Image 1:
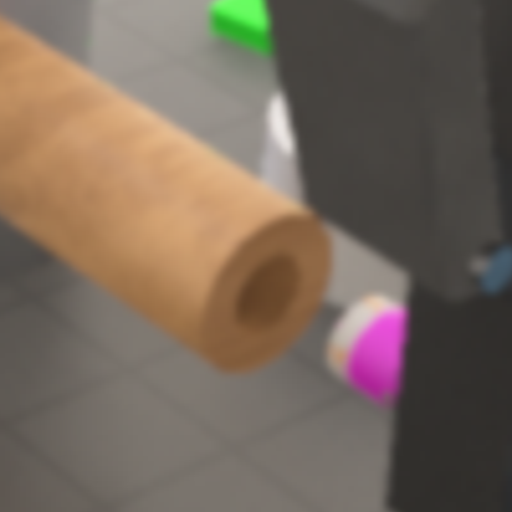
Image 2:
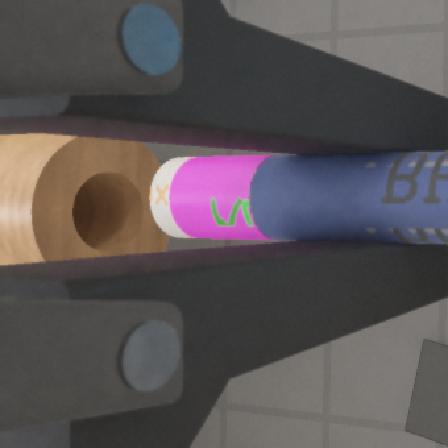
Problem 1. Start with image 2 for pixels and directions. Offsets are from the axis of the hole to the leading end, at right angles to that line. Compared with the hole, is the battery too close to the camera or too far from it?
Too close
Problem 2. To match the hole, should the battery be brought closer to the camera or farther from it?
Farther
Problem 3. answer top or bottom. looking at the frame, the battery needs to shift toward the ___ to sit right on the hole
bottom
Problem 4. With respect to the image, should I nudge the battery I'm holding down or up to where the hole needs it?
down
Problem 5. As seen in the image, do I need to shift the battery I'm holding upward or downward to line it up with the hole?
downward
